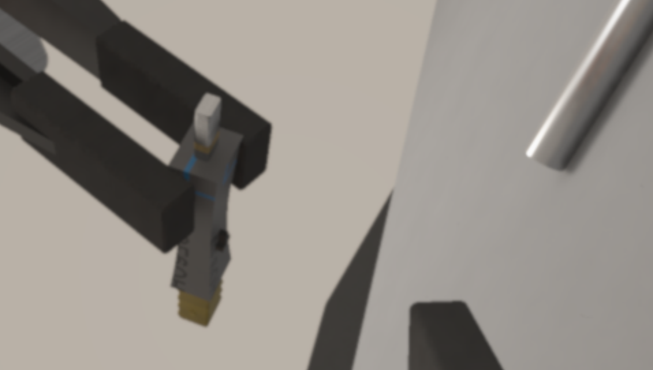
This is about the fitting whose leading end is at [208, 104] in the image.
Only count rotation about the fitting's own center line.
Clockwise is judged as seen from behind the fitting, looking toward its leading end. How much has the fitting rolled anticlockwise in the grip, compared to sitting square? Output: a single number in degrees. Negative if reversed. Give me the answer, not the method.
-20
